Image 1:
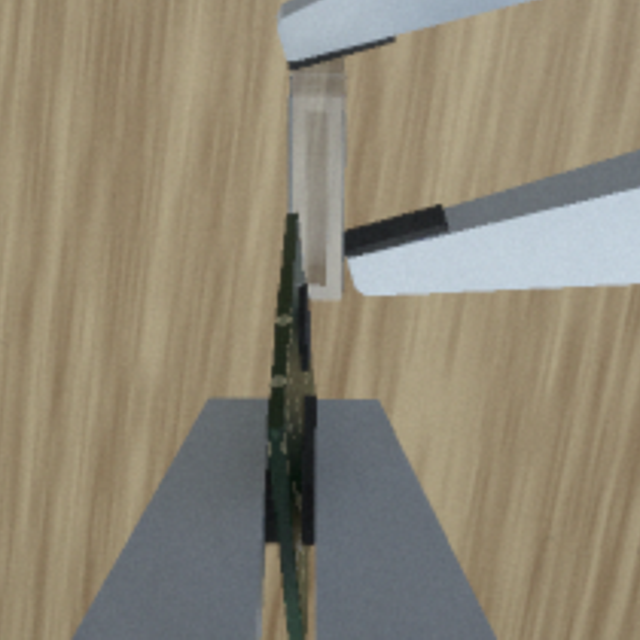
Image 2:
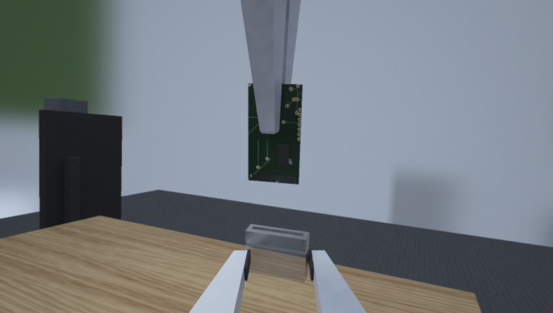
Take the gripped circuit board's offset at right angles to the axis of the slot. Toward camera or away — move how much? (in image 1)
2.9 mm toward the camera.
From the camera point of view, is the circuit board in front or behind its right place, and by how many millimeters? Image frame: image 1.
Behind, 2.9 mm
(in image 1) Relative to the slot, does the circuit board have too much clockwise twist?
No.
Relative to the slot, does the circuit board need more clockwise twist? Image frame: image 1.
Yes.
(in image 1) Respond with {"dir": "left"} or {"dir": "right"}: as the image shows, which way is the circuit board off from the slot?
{"dir": "left"}
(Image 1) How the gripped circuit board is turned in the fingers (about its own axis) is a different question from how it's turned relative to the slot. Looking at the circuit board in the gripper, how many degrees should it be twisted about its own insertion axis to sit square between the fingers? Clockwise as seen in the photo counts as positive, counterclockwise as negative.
5.2°
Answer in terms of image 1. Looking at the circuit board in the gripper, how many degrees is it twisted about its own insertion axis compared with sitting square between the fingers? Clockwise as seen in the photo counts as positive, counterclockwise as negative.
-5.2°
